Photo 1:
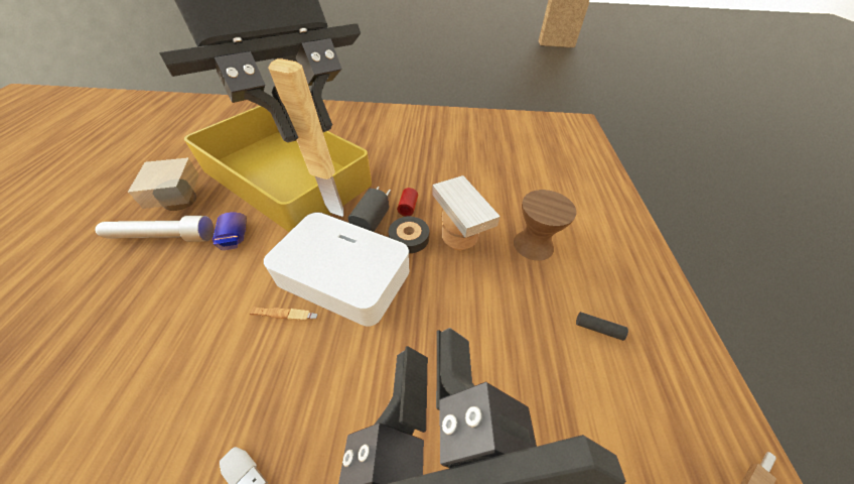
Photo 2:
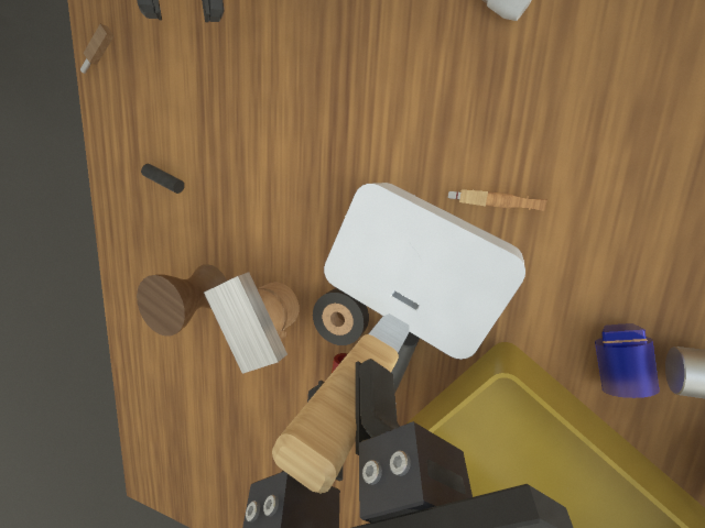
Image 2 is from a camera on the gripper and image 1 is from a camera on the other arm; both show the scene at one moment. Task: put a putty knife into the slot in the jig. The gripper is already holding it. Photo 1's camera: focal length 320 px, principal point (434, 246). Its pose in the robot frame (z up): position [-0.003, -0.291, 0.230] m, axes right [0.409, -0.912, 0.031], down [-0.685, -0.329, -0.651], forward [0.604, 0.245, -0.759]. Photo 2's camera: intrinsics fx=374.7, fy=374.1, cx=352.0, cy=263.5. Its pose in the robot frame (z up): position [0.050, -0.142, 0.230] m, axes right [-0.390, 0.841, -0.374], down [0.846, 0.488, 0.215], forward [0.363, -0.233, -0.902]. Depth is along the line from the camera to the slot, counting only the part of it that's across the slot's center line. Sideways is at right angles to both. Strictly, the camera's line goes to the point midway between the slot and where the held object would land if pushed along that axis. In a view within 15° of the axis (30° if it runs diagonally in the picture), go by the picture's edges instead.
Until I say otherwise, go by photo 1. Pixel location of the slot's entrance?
(347, 238)
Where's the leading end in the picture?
(336, 213)
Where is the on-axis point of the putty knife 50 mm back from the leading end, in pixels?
(318, 160)
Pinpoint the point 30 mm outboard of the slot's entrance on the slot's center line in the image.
(340, 212)
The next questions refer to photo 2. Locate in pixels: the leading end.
(398, 320)
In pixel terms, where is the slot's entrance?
(404, 300)
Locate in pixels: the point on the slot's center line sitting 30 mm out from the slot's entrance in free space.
(390, 318)
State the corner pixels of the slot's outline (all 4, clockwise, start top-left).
(394, 290), (418, 305), (415, 310), (391, 296)
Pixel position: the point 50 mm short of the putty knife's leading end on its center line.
(370, 362)
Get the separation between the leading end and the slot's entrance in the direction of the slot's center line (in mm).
26.9 mm
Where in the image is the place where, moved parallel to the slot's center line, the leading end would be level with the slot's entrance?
(411, 303)
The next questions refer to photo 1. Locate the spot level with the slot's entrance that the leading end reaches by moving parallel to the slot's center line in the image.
(343, 237)
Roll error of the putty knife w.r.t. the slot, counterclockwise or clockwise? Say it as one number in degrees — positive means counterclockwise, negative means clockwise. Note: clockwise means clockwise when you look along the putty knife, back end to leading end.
0
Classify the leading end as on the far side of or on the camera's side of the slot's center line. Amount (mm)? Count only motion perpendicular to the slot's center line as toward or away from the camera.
far side, 2.6 mm
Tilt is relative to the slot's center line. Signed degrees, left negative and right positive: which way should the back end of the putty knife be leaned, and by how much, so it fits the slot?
+3°
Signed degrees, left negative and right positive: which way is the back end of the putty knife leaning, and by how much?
-3°
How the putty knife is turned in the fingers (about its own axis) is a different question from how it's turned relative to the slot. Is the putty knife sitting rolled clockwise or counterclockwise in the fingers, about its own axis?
counterclockwise
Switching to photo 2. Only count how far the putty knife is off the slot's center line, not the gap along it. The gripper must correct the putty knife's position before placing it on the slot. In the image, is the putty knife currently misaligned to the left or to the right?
To the right
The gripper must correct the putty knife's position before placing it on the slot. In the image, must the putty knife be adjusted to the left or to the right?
To the left
